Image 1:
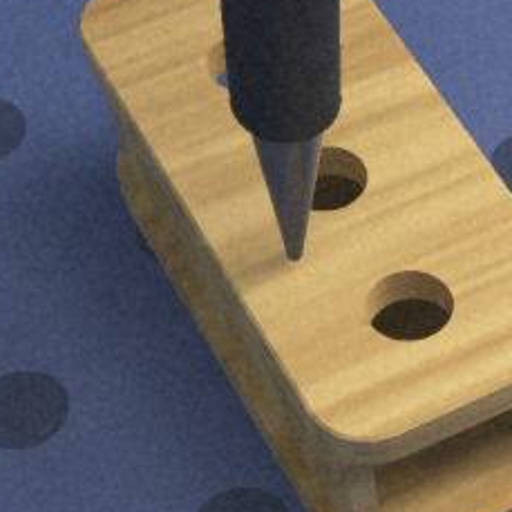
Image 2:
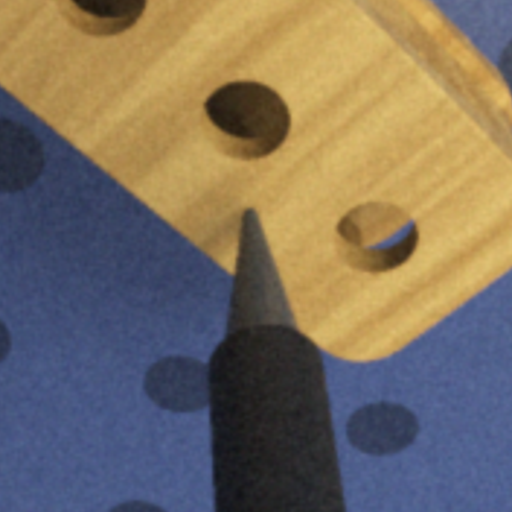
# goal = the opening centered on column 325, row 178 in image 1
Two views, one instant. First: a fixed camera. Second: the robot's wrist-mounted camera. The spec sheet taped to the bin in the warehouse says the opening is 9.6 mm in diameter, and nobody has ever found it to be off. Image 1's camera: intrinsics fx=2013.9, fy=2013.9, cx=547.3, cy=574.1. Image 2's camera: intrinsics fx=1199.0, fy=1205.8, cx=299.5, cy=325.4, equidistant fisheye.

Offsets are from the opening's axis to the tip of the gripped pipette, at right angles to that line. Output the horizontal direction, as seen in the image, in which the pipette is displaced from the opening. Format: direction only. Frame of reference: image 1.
left
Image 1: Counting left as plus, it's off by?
4.6 mm
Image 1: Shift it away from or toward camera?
Away
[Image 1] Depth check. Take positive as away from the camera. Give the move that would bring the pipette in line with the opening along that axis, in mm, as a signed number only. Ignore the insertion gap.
+10.5
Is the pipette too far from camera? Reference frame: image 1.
No
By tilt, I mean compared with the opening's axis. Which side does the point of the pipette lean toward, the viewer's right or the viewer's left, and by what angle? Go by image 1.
The viewer's left, 4°
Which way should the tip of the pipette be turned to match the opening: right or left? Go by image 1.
Right
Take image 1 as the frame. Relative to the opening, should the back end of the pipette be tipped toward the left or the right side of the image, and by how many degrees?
Toward the left side, 4 degrees
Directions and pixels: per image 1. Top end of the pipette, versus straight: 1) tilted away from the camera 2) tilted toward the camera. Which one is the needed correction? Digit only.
1
